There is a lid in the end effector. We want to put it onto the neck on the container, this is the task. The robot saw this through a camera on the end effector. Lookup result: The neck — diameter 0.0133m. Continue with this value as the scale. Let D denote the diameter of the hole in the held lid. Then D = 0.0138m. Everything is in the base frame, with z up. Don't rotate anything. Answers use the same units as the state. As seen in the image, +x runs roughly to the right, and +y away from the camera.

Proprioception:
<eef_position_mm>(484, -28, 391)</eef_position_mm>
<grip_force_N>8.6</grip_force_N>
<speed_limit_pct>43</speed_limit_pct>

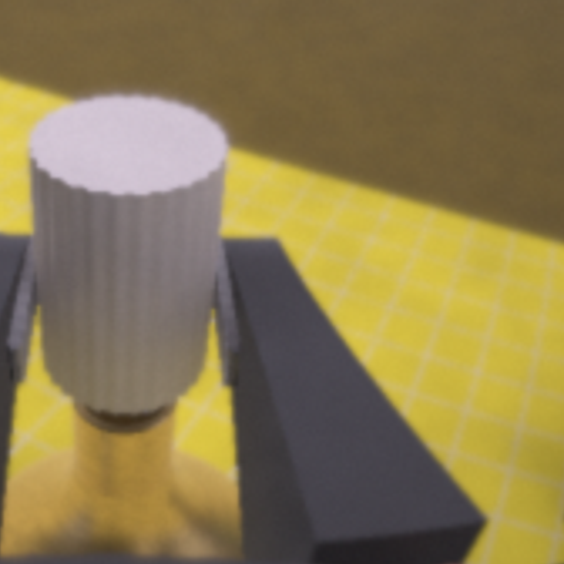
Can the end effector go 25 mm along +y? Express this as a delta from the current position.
(0, 25, 0)
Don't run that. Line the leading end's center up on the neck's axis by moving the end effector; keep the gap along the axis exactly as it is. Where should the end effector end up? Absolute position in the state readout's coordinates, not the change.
(484, -28, 391)
